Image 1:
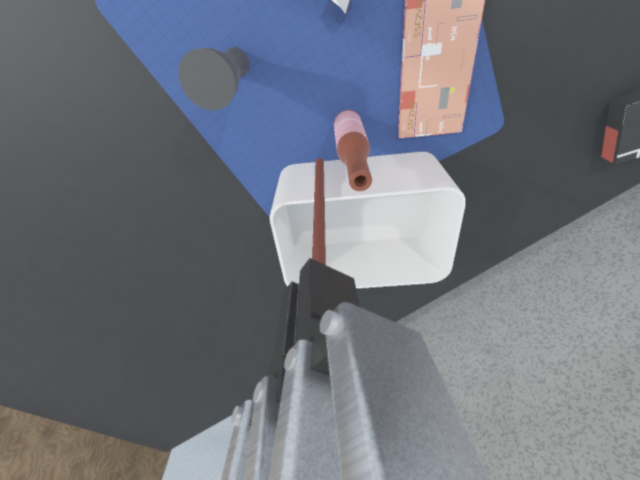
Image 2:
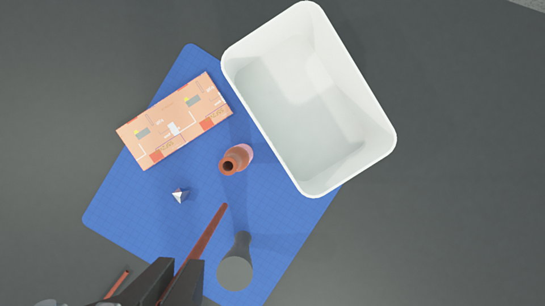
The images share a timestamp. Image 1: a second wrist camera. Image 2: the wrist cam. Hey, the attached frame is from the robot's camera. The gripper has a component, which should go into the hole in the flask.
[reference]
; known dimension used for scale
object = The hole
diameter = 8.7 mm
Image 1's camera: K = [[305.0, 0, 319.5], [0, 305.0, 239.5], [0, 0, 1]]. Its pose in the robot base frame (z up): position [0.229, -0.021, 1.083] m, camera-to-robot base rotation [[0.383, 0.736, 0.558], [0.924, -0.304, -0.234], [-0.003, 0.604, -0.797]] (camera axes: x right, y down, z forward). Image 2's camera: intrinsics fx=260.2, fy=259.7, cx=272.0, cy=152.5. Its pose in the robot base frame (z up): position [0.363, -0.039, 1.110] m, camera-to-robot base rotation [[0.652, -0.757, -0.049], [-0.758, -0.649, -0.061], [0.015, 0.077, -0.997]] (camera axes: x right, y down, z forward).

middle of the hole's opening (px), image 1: (360, 181)
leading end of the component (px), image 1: (319, 161)
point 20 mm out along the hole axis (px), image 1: (364, 196)
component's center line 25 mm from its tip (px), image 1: (319, 180)
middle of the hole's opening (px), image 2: (227, 166)
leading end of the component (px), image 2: (224, 205)
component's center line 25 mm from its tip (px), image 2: (218, 215)
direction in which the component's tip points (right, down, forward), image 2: [-0.01, -0.08, 1.00]
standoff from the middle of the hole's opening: 5.8 mm
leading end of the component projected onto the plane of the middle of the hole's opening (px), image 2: (225, 203)
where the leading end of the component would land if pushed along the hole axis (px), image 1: (319, 158)
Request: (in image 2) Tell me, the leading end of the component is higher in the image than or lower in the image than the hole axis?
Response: lower
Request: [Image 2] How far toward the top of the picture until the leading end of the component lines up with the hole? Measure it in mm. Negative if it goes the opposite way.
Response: 31.0
